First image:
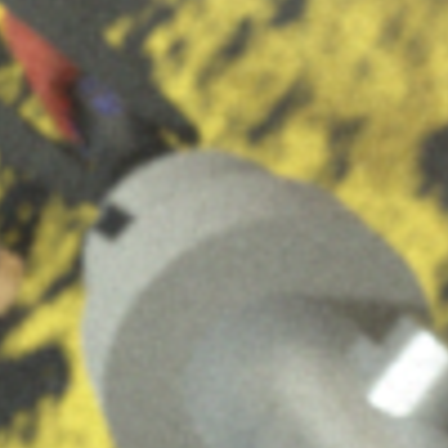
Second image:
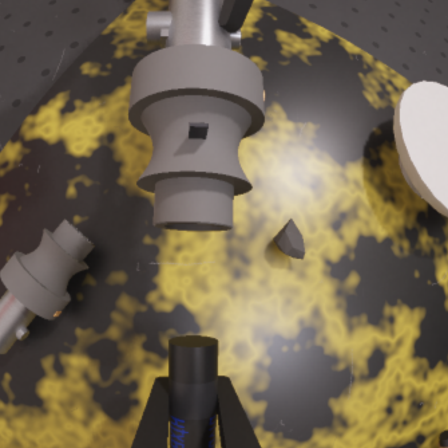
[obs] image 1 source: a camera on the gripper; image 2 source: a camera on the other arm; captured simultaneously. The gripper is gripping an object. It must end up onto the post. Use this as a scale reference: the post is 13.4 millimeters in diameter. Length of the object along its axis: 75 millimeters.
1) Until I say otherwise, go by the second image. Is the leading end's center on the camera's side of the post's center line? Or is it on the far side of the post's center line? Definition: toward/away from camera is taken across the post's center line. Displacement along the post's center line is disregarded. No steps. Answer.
camera's side
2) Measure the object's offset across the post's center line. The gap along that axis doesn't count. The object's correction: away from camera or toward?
Away from the camera.
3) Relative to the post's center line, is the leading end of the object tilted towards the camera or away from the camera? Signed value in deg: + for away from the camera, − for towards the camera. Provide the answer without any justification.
-0.8
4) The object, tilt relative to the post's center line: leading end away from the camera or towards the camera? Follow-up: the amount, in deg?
0.8° towards
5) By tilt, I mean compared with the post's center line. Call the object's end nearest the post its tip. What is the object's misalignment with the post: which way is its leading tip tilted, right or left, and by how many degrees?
Left, 2.2 degrees
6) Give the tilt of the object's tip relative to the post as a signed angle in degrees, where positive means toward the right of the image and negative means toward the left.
-2.2°
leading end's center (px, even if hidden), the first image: [179, 229]
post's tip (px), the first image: [151, 181]
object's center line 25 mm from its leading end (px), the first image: [230, 309]
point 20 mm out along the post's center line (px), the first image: [182, 222]
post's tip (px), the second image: [193, 340]
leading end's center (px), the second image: [192, 227]
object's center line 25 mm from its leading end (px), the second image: [196, 134]
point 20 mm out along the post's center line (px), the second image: [193, 266]
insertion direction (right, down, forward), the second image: [0.00, 1.00, -0.05]
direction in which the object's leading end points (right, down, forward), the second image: [-0.04, 1.00, -0.07]
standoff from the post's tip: 29.9 mm
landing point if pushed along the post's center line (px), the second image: [192, 344]
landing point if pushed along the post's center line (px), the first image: [132, 165]
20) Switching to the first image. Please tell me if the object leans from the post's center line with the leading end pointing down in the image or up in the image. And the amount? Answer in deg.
2.1° up
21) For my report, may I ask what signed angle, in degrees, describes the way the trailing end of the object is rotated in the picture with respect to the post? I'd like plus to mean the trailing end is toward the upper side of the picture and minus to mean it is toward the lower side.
-2.1°
